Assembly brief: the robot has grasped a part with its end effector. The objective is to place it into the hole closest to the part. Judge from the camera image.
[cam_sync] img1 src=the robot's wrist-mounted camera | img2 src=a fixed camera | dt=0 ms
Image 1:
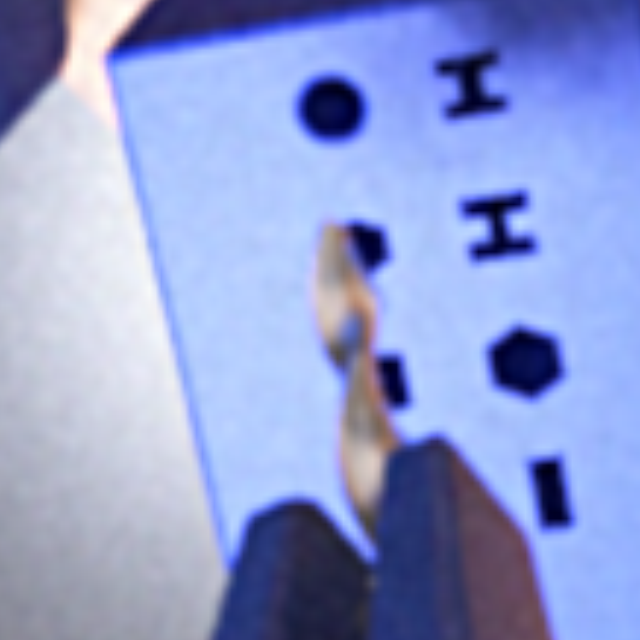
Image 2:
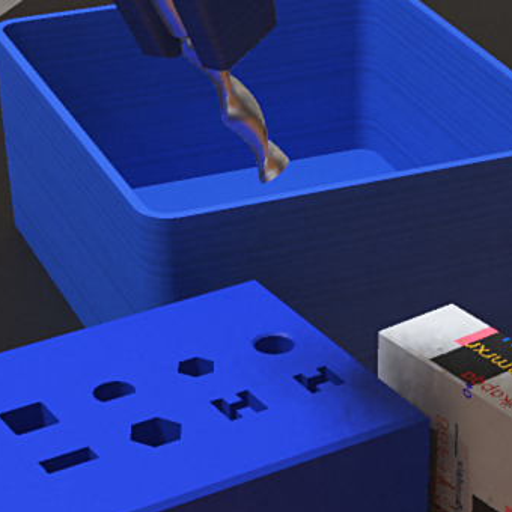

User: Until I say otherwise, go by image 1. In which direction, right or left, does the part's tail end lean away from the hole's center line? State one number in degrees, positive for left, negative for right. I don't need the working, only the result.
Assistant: -21
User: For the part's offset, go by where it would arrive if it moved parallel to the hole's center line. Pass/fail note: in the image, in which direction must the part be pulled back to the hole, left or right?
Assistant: Left
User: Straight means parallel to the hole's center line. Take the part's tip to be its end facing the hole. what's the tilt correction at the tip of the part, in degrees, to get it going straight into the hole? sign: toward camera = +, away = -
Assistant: -23°
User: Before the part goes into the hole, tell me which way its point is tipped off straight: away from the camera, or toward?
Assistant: Toward
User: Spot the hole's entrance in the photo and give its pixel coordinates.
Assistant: (331, 109)
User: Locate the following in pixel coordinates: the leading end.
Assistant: (334, 240)
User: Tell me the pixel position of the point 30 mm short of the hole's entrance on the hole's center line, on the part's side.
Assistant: (299, 197)
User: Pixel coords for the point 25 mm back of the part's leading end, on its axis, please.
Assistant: (374, 453)
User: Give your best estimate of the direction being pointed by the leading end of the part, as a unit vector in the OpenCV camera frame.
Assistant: [-0.14, -0.66, 0.74]
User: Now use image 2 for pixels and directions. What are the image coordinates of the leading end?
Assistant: (274, 170)
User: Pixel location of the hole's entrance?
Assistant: (274, 343)
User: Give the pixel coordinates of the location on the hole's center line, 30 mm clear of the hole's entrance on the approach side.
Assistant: (270, 206)
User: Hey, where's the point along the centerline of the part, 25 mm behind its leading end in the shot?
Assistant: (221, 80)
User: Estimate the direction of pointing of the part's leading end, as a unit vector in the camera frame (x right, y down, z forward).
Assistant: [0.31, 0.46, 0.83]
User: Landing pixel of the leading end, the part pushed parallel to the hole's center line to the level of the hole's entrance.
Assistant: (278, 354)
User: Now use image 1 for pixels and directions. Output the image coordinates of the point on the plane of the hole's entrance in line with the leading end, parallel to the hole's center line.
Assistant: (370, 116)
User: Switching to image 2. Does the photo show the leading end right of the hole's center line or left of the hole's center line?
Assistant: right
